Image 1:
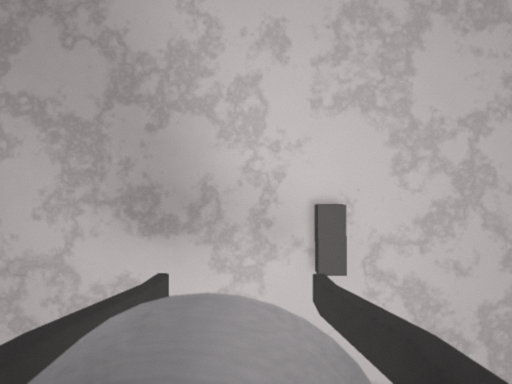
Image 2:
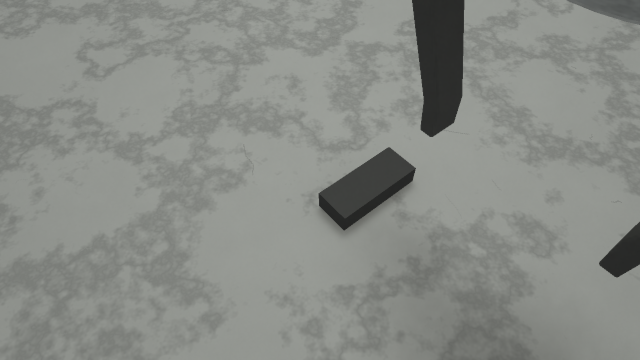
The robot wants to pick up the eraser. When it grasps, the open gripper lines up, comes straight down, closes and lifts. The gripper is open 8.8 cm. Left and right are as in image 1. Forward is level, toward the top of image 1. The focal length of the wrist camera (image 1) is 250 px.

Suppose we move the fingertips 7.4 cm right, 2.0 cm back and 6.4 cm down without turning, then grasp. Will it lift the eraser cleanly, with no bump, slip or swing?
No
